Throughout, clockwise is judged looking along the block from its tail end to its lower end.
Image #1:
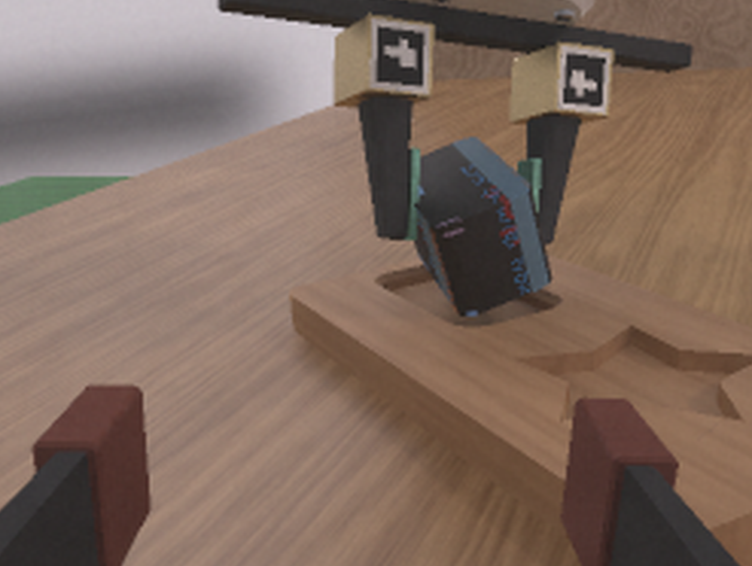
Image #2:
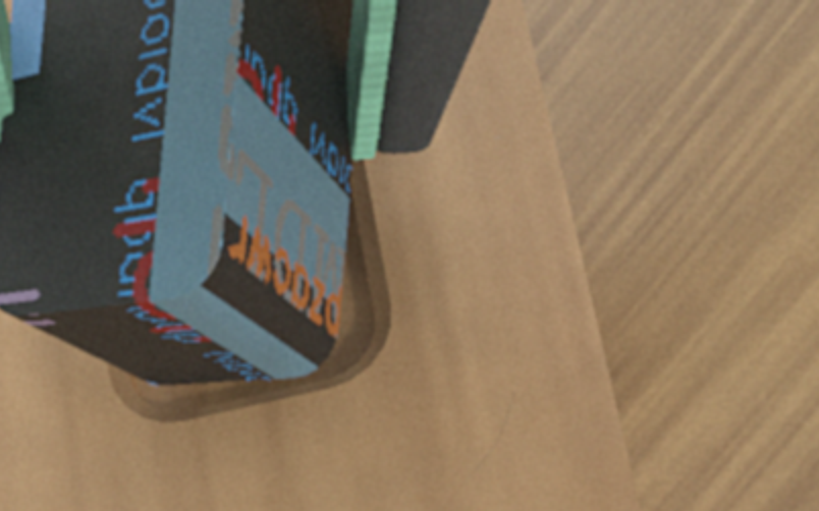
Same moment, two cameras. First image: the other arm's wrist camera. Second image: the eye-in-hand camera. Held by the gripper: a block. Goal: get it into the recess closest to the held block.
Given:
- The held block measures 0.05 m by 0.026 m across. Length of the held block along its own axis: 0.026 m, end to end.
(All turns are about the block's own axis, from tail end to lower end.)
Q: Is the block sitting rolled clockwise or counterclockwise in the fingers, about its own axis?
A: Clockwise
